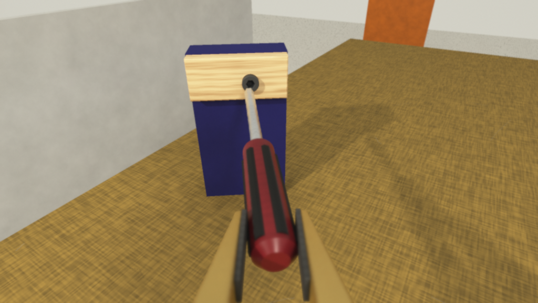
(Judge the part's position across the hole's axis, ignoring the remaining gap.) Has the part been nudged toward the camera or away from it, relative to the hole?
Toward it

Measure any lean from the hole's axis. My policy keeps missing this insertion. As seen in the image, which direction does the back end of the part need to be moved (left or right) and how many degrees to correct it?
Left, 2.7 degrees

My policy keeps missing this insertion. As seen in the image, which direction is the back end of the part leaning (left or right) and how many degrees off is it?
Right, 2.7 degrees

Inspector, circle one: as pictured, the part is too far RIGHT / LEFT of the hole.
Left
